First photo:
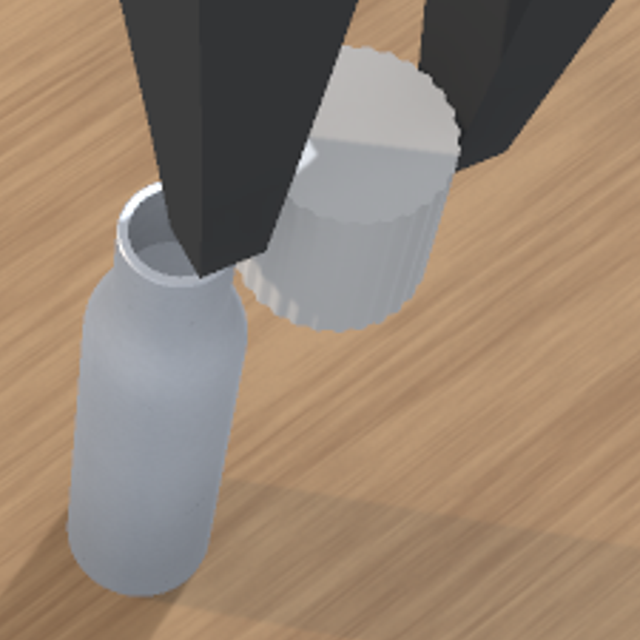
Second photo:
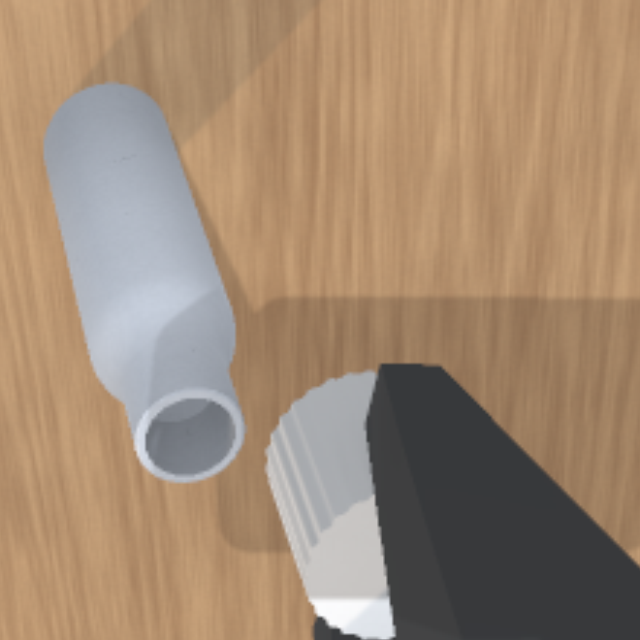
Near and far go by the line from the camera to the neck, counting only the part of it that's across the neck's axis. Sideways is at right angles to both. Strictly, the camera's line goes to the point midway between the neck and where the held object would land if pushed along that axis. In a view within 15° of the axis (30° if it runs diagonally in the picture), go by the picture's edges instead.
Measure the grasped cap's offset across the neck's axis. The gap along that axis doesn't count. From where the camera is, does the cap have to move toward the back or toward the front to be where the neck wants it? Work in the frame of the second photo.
back
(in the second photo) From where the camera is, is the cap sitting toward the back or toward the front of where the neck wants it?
front
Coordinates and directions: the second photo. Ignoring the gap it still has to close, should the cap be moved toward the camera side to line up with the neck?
No
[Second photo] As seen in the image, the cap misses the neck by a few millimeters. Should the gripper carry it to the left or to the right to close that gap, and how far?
To the left, 16 mm
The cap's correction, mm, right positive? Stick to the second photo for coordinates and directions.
-16 mm
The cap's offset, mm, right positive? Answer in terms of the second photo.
16 mm
